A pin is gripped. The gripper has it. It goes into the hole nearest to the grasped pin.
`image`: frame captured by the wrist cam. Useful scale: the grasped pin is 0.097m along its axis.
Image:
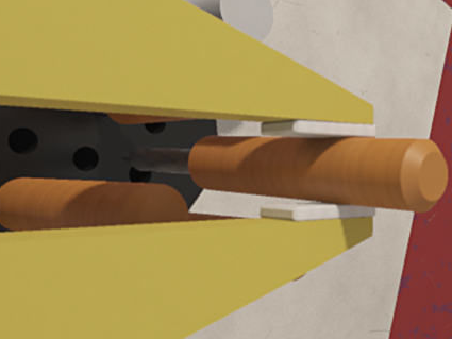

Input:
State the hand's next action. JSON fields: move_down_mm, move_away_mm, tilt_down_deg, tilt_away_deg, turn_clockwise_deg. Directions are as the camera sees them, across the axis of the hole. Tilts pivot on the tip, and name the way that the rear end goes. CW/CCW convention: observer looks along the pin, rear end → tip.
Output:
{"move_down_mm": 0.2, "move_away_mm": -4.9, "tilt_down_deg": -2, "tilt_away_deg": -1, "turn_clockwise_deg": 0}
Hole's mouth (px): x=85, y=158
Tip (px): x=124, y=157
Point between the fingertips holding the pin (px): x=358, y=170
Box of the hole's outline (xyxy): [72, 146, 98, 171]
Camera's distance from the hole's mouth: 18.1 cm
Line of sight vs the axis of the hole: 23.3°
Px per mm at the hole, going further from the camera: 4.0
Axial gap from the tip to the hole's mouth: 10.7 mm
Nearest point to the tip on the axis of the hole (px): x=105, y=158
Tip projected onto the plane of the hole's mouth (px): x=104, y=157
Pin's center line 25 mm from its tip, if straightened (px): x=176, y=157
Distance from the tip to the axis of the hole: 4.9 mm
